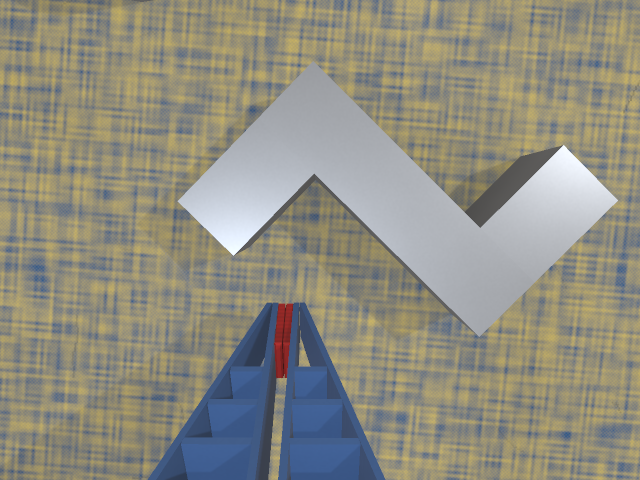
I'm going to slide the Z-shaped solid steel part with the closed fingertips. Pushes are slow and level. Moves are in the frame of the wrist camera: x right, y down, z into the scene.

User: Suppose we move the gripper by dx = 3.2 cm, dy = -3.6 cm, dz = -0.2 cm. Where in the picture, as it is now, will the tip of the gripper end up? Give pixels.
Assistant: [400, 189]

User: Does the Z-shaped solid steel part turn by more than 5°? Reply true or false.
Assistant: false

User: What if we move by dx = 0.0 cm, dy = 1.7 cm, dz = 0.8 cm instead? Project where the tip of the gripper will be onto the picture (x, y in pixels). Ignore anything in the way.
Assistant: [288, 373]

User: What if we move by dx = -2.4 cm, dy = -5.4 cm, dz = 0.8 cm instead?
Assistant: [206, 133]

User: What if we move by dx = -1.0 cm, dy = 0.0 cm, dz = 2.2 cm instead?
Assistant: [259, 309]
